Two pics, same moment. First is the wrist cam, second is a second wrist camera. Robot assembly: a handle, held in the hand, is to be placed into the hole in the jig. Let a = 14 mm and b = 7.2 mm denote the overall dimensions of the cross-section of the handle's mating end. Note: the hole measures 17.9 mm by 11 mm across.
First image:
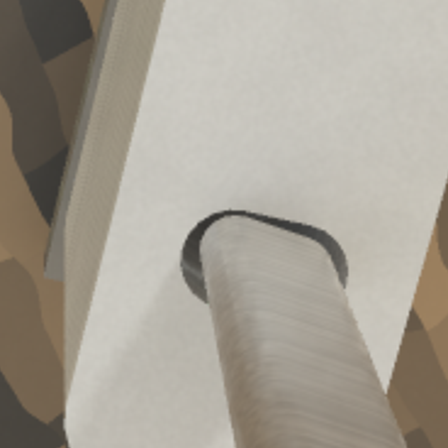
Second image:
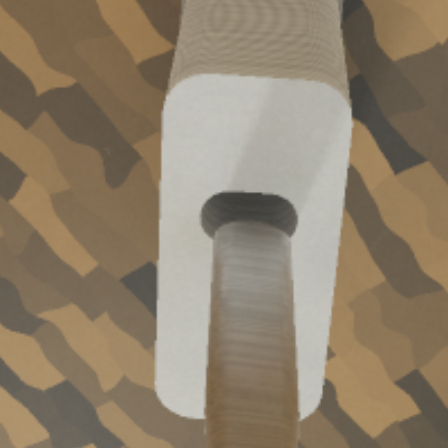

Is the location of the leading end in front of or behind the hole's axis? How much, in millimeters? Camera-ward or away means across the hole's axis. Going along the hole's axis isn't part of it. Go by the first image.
2.2 mm in front
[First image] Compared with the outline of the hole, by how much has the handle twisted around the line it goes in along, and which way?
Clockwise, 6°.
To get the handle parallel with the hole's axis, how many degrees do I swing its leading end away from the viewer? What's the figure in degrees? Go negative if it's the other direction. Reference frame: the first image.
-2
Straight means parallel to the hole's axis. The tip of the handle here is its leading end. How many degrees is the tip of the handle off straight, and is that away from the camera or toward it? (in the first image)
2°, away from the camera
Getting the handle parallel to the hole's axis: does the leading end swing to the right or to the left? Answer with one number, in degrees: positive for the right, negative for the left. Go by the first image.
0
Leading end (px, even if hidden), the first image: (262, 248)
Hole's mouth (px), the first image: (264, 267)
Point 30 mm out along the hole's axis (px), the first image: (298, 381)
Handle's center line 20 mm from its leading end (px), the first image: (281, 311)
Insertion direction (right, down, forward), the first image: [-0.01, -0.23, 0.97]
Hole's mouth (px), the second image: (248, 219)
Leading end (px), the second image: (252, 231)
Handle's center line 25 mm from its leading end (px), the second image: (252, 309)
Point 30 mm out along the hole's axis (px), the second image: (244, 309)
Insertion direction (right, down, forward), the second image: [0.02, -0.50, 0.87]
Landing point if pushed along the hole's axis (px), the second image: (252, 229)
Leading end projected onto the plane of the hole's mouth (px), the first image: (262, 246)
